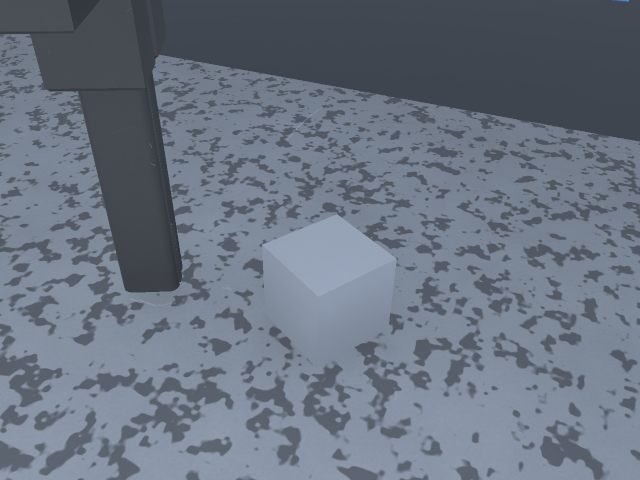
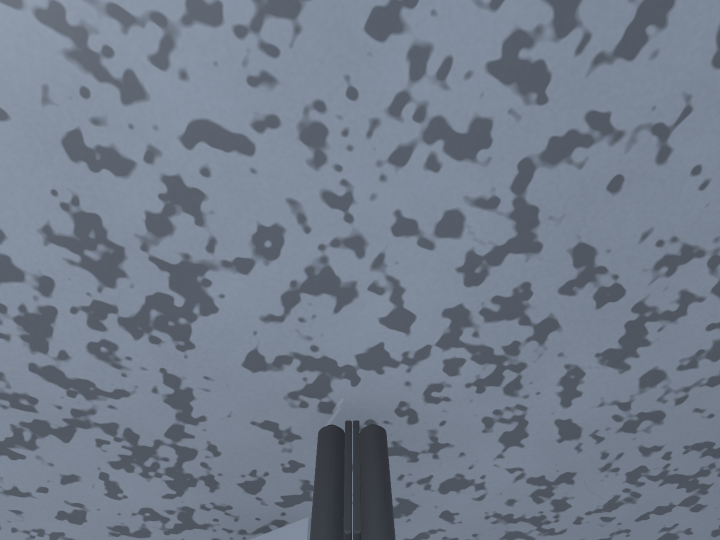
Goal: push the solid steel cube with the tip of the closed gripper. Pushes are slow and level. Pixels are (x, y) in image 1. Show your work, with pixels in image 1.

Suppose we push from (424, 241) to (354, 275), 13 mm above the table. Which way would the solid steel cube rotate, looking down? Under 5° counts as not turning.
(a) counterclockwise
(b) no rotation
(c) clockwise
Center of mass: (327, 288)
The line of the push goes through the center of mass.
That leaves almost no lever to turn it.
Answer: b
